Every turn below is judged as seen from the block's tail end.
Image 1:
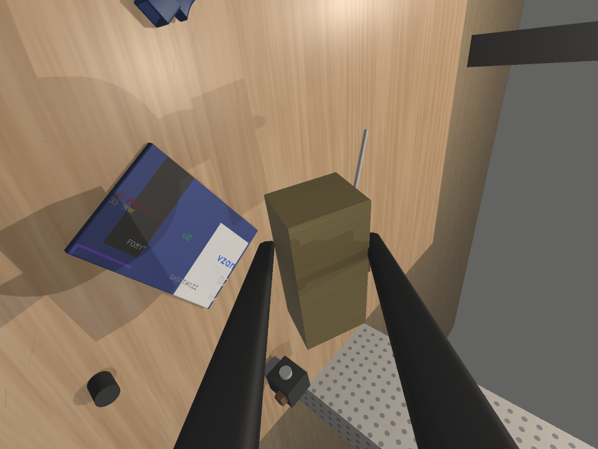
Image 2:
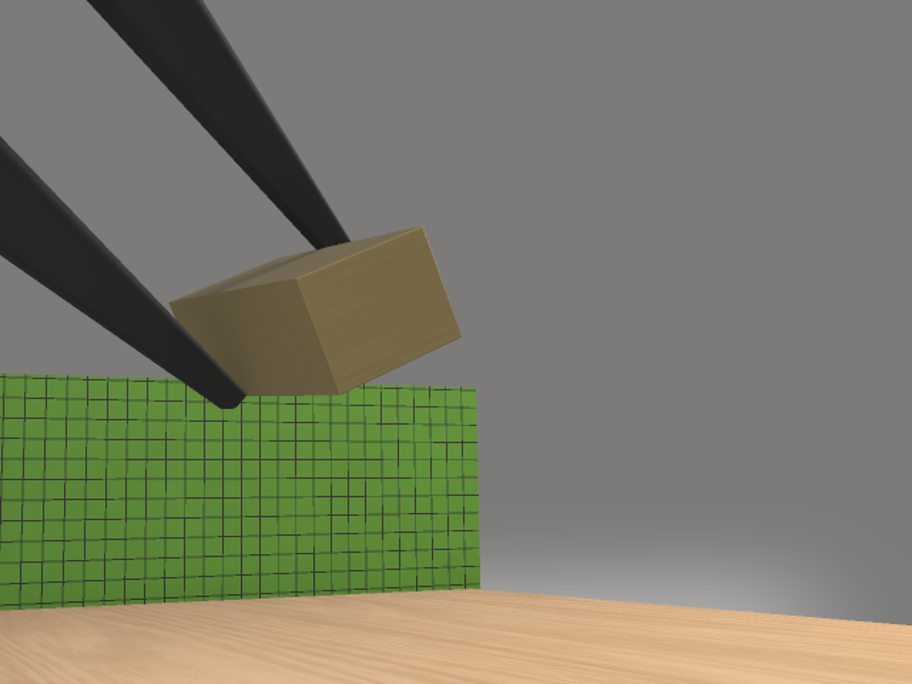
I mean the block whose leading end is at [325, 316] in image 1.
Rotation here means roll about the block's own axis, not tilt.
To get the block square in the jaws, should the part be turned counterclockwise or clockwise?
clockwise
